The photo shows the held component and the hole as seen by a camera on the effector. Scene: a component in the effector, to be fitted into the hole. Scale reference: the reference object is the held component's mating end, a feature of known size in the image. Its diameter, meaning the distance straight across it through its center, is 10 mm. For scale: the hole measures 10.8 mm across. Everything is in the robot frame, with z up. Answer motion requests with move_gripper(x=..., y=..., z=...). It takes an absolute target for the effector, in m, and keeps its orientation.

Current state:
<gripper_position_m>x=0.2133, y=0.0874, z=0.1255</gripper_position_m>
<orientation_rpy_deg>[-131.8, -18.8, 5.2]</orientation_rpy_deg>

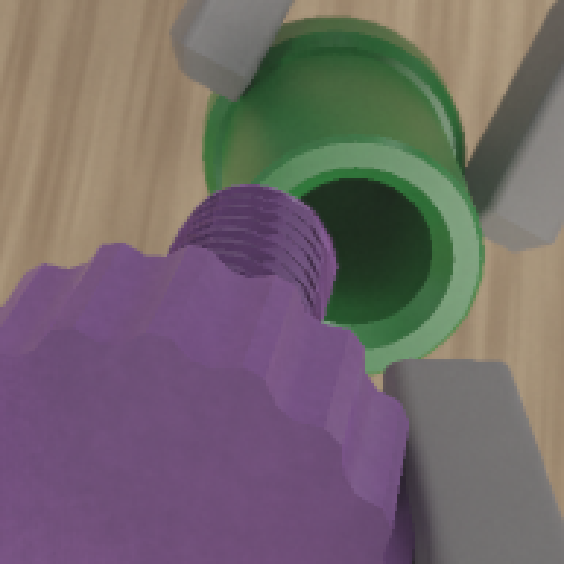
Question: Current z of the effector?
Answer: 0.1255 m
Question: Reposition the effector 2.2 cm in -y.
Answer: move_gripper(x=0.2133, y=0.0654, z=0.1255)
